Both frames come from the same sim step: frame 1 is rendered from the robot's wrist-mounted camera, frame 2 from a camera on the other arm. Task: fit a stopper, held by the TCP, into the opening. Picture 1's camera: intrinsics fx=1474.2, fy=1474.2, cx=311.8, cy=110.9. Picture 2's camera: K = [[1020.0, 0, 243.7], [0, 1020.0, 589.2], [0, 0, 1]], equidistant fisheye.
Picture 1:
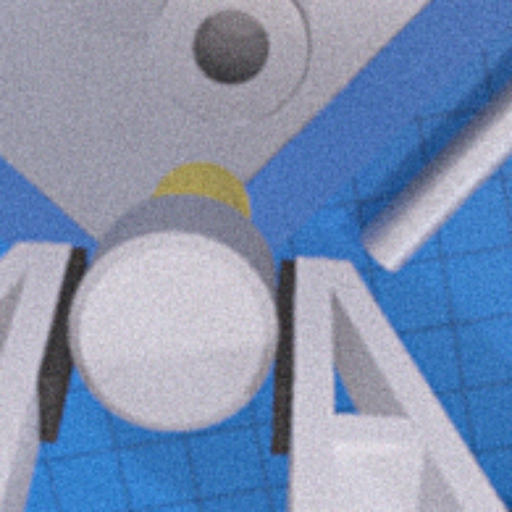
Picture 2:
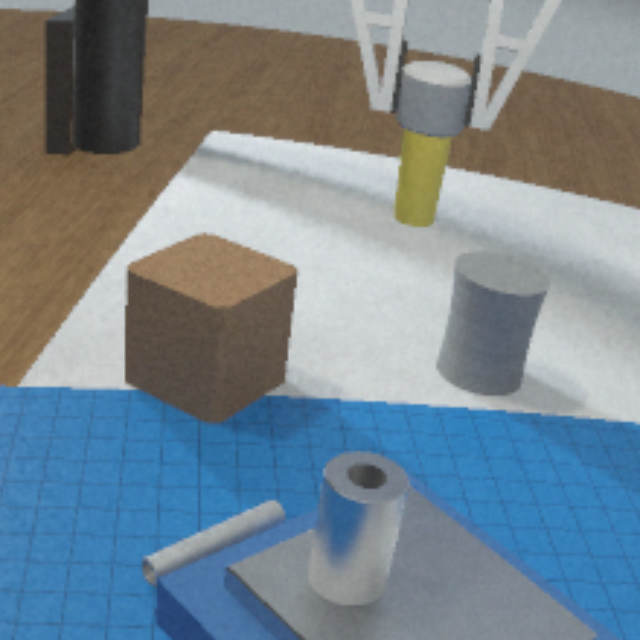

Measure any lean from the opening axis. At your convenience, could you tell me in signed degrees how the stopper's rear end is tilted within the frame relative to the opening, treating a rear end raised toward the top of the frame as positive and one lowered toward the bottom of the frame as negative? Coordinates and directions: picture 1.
+4°
